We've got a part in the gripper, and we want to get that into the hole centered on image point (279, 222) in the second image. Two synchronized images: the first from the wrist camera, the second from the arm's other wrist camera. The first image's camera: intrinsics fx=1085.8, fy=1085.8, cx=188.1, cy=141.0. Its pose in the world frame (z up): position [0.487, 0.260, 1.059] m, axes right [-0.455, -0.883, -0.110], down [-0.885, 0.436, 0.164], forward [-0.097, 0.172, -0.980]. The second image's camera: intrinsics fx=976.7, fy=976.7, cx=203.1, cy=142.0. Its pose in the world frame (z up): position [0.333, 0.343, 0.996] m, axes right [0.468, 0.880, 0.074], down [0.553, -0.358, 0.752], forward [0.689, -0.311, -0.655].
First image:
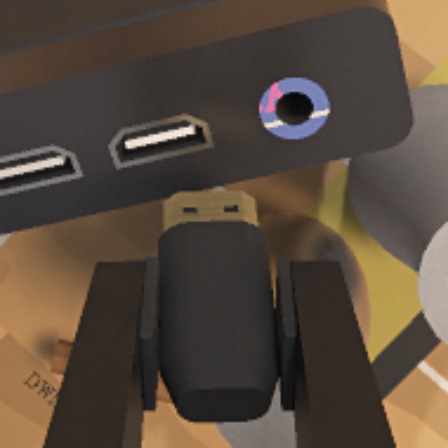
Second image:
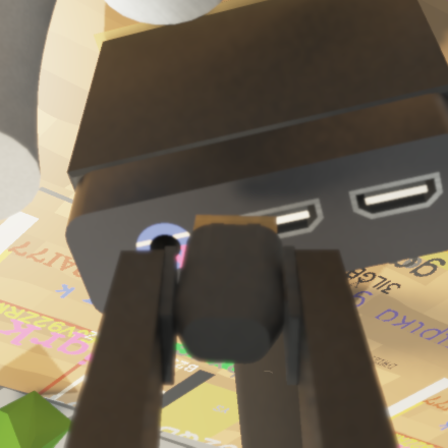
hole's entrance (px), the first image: (159, 139)
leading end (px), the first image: (209, 201)
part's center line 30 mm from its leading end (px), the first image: (219, 354)
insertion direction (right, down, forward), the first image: [0.02, -0.49, 0.87]
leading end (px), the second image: (236, 226)
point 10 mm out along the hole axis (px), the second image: (281, 254)
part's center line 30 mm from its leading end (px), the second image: (228, 311)
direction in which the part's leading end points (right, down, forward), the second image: [0.07, -0.33, 0.94]
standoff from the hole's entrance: 9.5 mm
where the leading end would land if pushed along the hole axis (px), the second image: (236, 197)
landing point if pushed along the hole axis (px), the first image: (209, 169)

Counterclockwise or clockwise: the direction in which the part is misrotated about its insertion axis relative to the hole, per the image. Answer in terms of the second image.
clockwise

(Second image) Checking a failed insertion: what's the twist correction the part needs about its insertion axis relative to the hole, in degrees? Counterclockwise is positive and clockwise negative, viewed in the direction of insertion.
14.3°

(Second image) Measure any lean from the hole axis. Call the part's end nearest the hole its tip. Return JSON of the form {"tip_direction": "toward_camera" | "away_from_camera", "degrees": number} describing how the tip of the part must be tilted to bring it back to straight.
{"tip_direction": "toward_camera", "degrees": 10.3}

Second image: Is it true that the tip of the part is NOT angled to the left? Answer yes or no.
yes

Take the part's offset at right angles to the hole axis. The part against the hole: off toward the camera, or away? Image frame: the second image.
toward the camera

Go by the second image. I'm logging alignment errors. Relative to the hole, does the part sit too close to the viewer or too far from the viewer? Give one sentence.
It sits too close to the viewer.

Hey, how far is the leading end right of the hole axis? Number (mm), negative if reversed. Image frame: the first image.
8.3

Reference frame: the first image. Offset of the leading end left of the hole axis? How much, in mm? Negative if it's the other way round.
-8.3
